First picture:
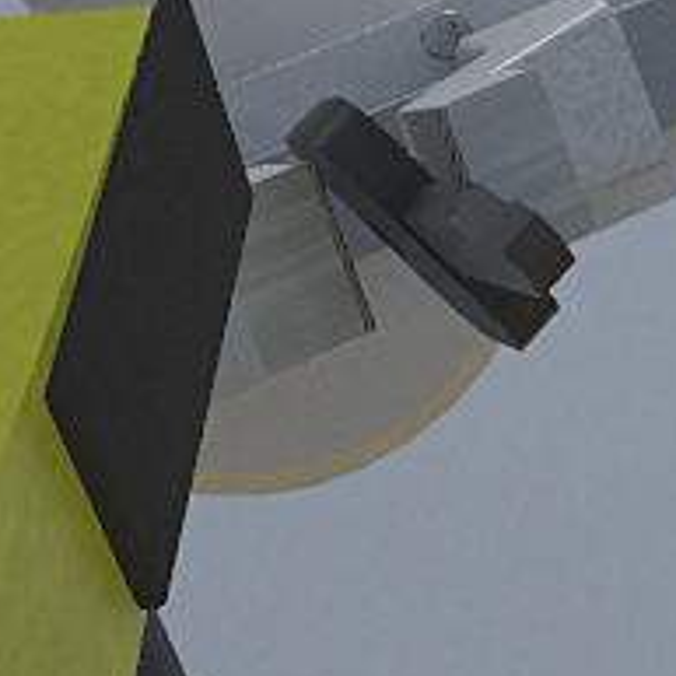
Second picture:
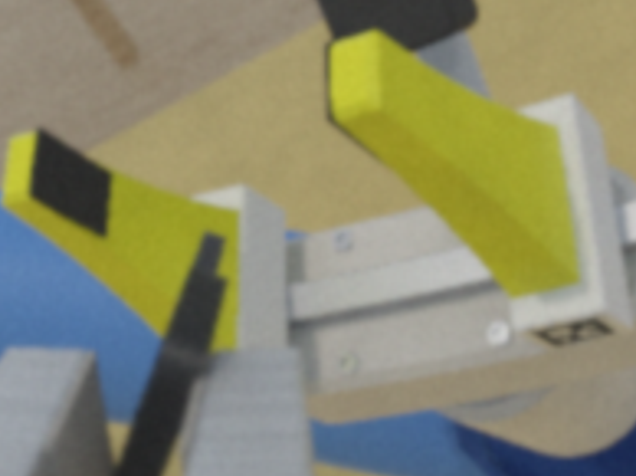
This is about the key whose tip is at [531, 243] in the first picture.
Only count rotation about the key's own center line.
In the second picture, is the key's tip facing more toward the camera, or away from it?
Away
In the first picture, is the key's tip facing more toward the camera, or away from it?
Toward
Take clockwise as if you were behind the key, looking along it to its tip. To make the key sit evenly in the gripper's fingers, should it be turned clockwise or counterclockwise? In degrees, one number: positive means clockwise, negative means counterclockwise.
-25
